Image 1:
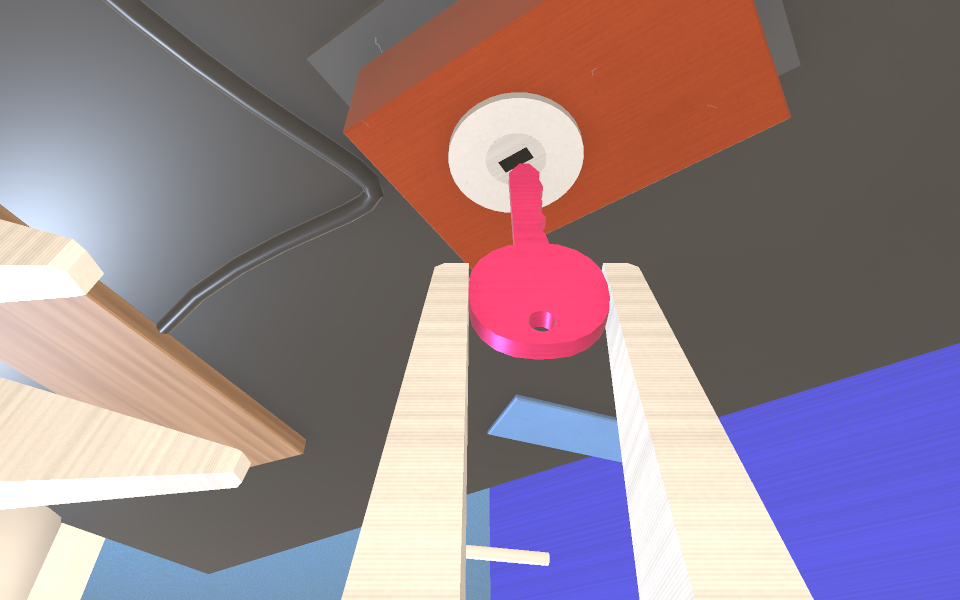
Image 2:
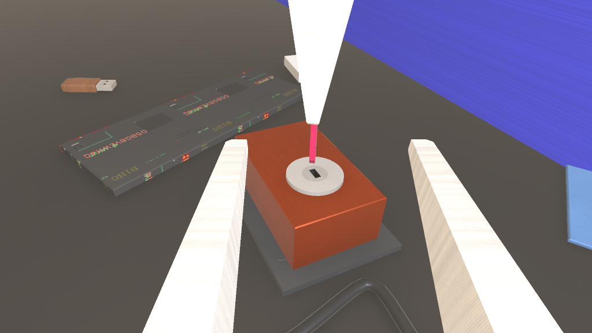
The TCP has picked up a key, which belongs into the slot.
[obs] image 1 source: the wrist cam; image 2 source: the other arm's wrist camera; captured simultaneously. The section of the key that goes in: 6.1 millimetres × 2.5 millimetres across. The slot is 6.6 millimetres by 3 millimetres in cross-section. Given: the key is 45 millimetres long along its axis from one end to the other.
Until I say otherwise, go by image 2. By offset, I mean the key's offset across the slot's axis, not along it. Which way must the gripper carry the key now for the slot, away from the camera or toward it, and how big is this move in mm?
Toward the camera, 1.4 mm.

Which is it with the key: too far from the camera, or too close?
Too far from the camera, 1.4 mm.

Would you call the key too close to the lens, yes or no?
No

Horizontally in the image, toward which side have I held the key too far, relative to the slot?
The left.

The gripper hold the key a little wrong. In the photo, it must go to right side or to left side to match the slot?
Right side

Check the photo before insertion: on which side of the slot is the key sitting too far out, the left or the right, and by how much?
The left, 1.6 mm

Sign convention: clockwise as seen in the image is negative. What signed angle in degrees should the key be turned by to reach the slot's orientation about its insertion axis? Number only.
33

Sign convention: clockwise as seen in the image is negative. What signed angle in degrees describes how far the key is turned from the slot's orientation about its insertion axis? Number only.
-33
